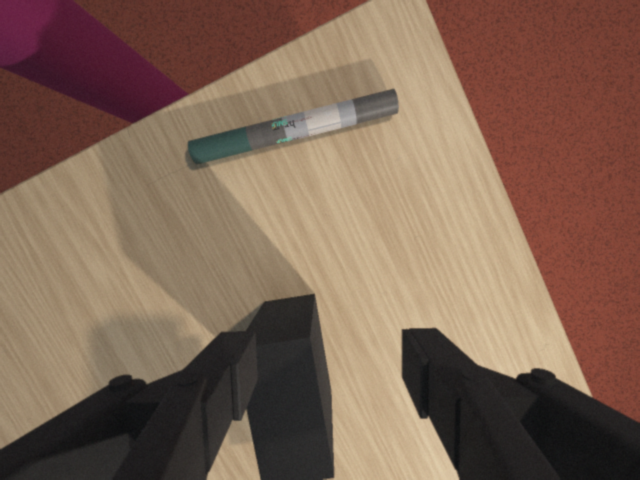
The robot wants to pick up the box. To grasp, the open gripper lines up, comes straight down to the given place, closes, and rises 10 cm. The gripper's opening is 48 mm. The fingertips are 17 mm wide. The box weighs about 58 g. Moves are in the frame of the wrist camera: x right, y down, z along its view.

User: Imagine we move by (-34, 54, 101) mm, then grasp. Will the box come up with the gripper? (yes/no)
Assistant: no

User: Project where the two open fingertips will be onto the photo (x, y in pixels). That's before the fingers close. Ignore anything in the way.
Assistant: (234, 382) and (308, 381)

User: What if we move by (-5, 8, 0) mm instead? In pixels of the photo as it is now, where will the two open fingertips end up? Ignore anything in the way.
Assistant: (240, 380) and (385, 378)

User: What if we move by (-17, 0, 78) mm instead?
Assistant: (253, 306) and (337, 305)

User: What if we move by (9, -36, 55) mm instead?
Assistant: (295, 244) and (391, 242)

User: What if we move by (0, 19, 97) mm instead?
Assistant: (286, 330) and (362, 329)

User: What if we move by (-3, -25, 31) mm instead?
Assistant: (264, 272) and (376, 269)

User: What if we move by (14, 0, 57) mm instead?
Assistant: (307, 315) and (401, 313)

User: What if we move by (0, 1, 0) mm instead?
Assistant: (256, 359) and (401, 357)
